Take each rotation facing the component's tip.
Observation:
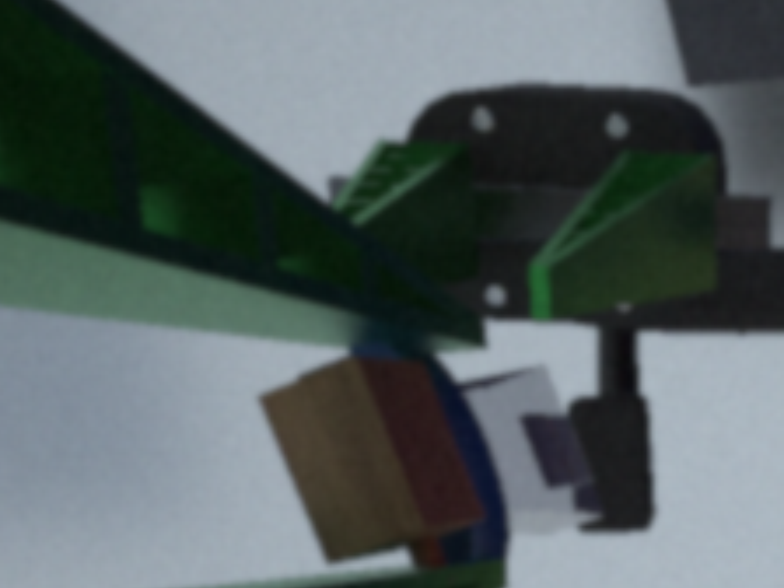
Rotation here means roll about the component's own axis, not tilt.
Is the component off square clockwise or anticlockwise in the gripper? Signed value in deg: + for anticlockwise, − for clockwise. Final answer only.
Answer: -17
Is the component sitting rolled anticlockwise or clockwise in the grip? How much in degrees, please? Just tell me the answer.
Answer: Clockwise, 17°
